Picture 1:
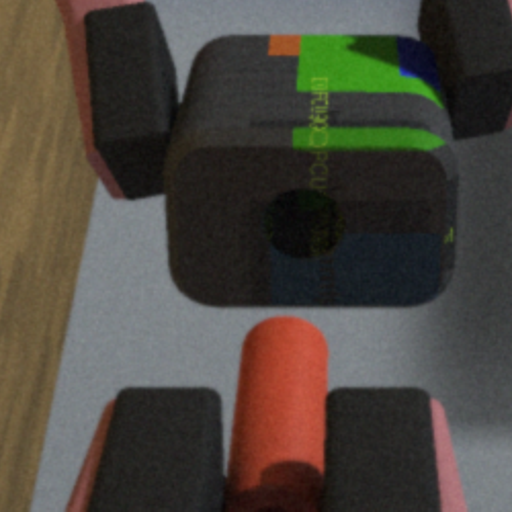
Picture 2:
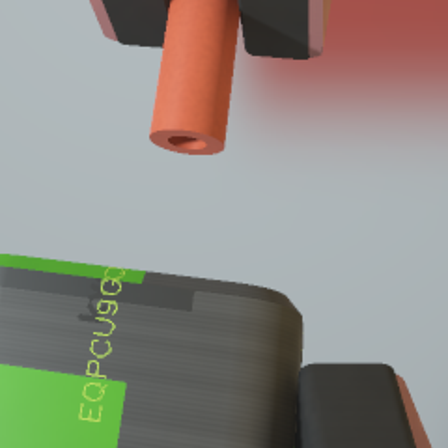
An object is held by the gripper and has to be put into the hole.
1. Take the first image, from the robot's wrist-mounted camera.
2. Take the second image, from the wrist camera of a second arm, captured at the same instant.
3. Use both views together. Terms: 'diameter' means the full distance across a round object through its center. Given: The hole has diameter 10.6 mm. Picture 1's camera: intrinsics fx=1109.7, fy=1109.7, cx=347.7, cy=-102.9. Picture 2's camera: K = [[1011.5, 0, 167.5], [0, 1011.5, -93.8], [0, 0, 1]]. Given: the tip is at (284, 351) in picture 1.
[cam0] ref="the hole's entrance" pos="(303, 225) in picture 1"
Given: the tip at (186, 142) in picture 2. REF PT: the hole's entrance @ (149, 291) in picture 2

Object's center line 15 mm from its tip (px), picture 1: (277, 455)
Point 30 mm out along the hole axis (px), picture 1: (293, 397)
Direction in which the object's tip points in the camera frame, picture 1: [0.00, -0.32, 0.95]
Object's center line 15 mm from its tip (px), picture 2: (201, 37)
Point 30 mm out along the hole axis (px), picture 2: (183, 57)
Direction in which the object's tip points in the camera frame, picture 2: [-0.14, 0.85, -0.51]
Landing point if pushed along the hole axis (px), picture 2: (165, 298)
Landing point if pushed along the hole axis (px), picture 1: (292, 246)

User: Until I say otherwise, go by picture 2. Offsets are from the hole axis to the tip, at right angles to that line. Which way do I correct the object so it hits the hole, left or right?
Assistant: left

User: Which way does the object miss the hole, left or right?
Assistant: right

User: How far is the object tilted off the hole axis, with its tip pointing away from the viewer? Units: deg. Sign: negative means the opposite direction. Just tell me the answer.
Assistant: 0

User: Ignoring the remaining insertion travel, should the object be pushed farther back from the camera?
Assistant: No.

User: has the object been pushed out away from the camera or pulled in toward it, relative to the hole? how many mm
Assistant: pushed out away from the camera, 3.0 mm

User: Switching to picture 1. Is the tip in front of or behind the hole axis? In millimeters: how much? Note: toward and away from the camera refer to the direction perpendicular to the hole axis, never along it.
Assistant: Behind, 3.3 mm

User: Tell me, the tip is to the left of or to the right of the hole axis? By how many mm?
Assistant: Left, 1.2 mm

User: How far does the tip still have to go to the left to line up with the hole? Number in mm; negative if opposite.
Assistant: -1.2
